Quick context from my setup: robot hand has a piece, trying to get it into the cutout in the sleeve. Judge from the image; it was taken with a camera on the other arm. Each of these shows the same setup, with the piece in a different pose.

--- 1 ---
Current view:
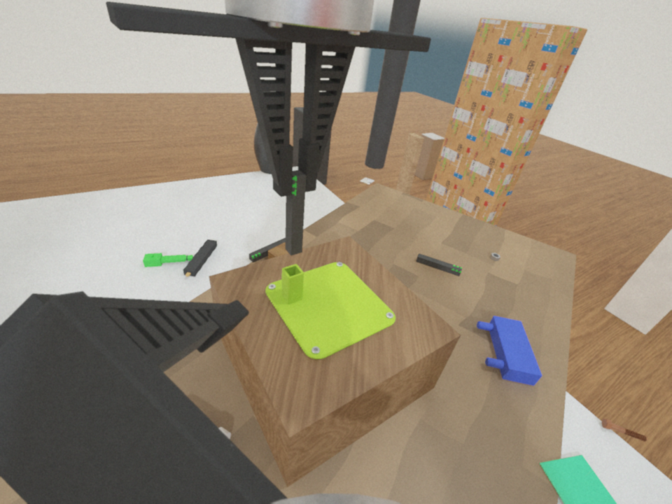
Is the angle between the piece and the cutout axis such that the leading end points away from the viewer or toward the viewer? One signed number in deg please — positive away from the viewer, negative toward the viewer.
0

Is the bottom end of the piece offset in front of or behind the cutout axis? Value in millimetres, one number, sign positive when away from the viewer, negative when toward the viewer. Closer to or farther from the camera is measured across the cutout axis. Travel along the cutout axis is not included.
0.0

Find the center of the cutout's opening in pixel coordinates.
[292, 270]

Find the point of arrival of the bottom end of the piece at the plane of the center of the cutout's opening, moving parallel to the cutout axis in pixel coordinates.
[292, 270]

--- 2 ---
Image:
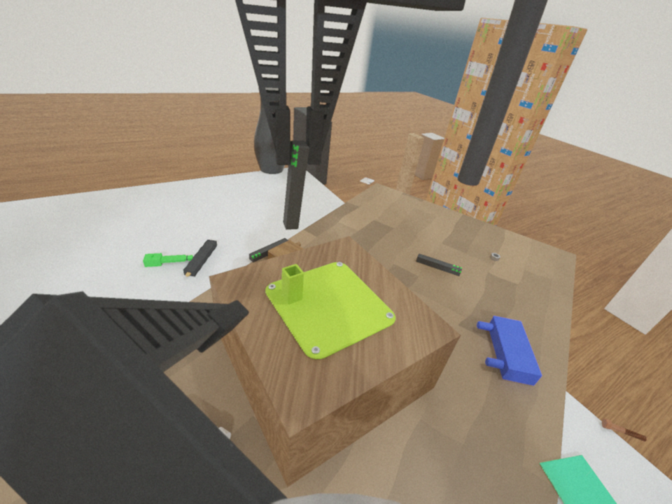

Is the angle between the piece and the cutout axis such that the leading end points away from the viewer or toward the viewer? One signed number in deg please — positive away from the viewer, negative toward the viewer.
4

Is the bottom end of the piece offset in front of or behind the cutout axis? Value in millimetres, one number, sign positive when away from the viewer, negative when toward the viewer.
3.6

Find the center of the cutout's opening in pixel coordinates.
[292, 270]

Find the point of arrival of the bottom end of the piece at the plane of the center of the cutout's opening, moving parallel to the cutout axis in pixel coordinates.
[289, 267]

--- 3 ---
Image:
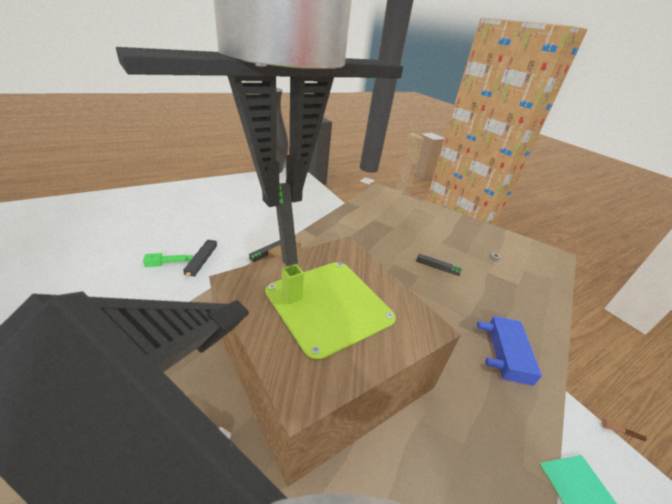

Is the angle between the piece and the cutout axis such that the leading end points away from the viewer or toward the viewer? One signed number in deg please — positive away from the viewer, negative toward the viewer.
-15

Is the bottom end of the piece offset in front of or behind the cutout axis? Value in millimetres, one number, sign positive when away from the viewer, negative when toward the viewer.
3.5

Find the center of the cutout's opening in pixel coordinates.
[292, 270]

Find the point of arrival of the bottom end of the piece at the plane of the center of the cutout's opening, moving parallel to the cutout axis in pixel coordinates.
[290, 267]

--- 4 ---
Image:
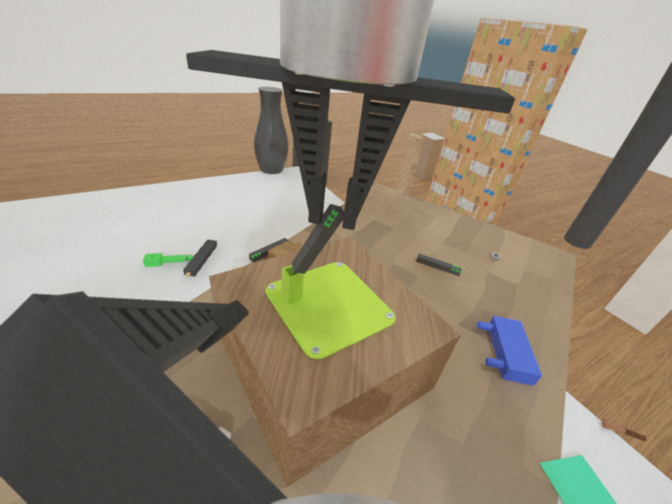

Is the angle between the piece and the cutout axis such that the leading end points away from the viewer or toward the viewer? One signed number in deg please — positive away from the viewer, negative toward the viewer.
6

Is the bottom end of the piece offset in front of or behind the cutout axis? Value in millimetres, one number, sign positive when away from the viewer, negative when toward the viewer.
-3.9

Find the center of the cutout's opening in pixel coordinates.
[292, 270]

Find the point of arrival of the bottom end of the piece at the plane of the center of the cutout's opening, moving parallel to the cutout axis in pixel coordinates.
[297, 275]

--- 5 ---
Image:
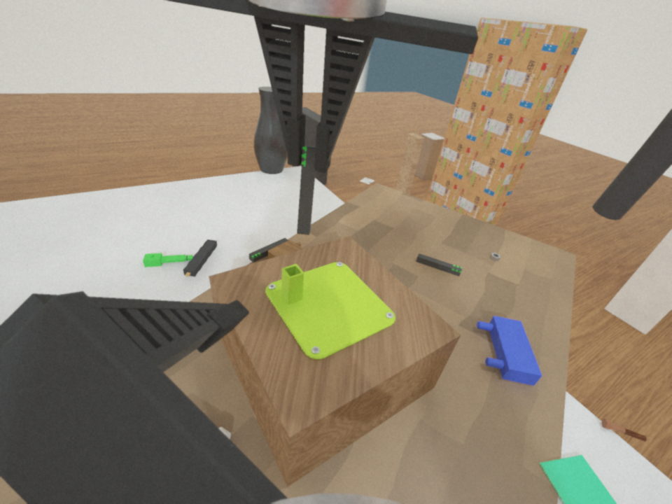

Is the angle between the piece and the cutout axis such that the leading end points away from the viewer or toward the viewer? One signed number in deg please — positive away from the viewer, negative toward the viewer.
-15

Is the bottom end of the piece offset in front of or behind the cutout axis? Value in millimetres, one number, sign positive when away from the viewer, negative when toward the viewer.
6.8

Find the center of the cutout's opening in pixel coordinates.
[292, 270]

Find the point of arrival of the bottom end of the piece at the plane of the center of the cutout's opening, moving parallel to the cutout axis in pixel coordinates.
[301, 264]

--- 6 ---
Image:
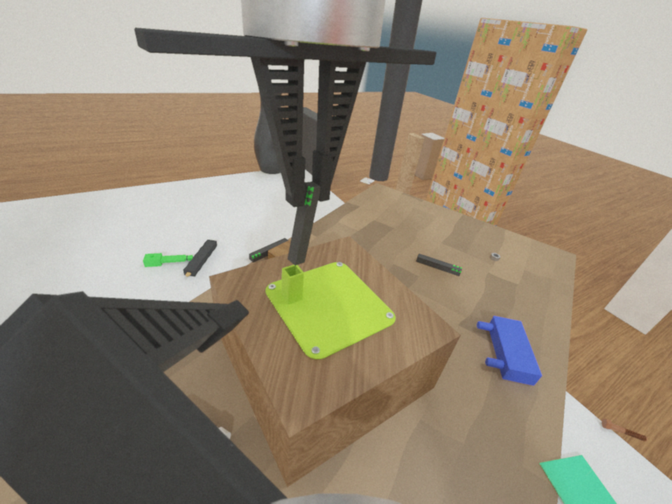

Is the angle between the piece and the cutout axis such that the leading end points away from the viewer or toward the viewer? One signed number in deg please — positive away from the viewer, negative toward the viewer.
-4

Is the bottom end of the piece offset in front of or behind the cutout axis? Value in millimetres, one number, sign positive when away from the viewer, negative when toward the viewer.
-3.0

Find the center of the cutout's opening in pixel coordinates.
[292, 270]

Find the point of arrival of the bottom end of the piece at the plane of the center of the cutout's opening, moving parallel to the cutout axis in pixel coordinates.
[295, 274]

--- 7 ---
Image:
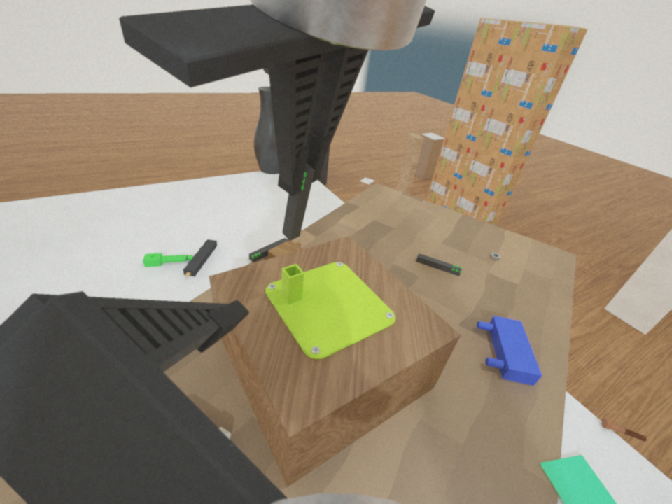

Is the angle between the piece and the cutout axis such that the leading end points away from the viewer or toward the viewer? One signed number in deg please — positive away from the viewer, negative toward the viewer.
15

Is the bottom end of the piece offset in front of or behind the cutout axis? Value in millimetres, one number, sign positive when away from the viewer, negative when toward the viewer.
4.0

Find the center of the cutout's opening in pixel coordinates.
[292, 270]

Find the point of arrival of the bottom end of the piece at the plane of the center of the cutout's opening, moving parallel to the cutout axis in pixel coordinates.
[290, 266]
